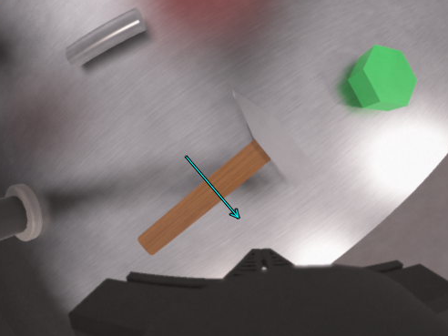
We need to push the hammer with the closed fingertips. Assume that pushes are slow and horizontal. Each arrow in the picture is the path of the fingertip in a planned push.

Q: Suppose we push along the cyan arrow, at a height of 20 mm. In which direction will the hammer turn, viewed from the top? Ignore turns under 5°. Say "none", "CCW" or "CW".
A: CCW
